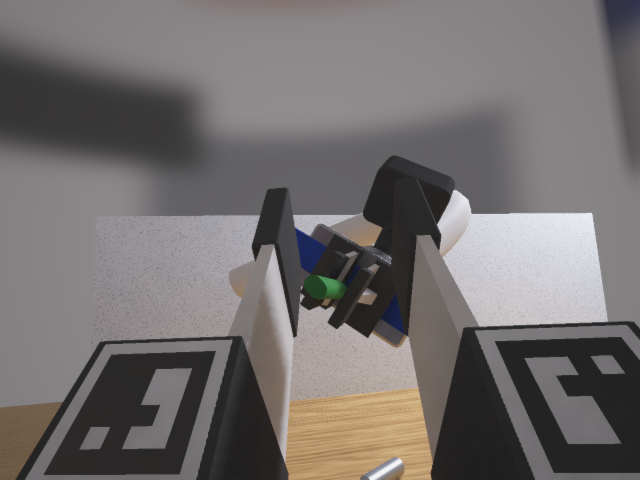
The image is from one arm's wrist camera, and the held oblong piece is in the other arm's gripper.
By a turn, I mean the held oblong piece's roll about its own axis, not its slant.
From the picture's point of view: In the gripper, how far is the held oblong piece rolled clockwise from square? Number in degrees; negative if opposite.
15

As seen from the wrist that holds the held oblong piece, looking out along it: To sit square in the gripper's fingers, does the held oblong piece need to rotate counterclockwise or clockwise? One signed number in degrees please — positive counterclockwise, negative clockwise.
-15

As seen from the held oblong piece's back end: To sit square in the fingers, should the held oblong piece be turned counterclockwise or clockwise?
clockwise
